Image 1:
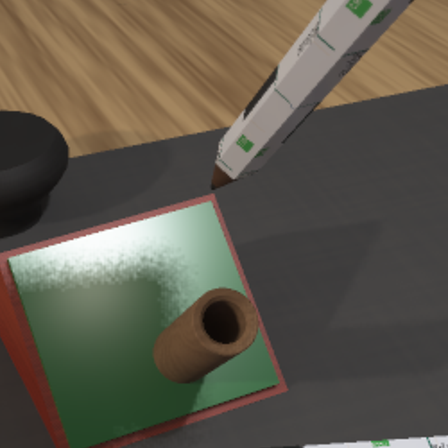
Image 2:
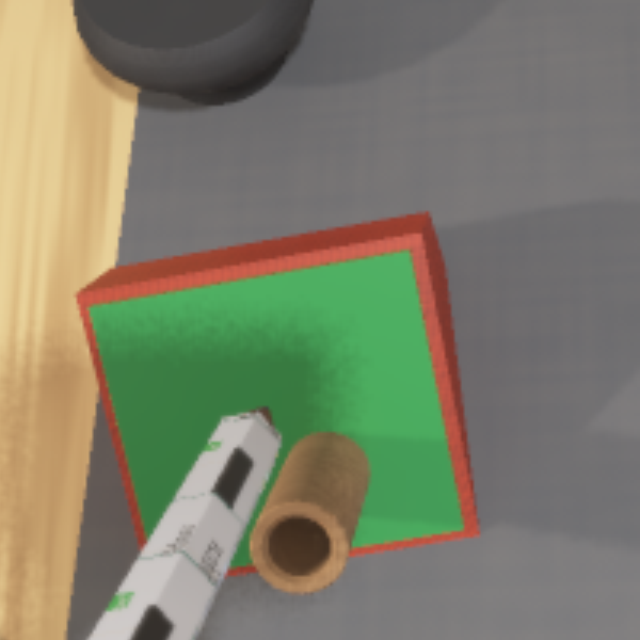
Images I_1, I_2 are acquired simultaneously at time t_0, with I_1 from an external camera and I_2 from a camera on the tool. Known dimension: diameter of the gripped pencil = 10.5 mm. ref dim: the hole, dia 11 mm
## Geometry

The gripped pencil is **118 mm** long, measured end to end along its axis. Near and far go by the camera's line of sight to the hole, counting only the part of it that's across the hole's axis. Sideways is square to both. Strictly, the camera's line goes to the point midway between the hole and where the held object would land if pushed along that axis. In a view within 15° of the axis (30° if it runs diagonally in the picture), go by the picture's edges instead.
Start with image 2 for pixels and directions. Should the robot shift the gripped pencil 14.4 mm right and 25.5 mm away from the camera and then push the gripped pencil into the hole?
Yes. It's already straight, so go ahead.
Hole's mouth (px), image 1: (225, 321)
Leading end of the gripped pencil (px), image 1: (212, 188)
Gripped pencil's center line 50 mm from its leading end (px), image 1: (290, 94)
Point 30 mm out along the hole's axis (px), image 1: (266, 289)
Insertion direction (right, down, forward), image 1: [-0.16, 0.24, 0.96]
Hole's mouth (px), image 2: (299, 549)
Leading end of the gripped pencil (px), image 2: (265, 409)
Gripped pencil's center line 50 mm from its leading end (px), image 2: (209, 517)
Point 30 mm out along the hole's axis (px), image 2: (272, 619)
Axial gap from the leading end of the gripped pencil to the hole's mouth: 14.8 mm
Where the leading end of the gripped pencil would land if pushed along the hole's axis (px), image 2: (279, 384)
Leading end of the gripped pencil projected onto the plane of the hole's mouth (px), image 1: (195, 208)
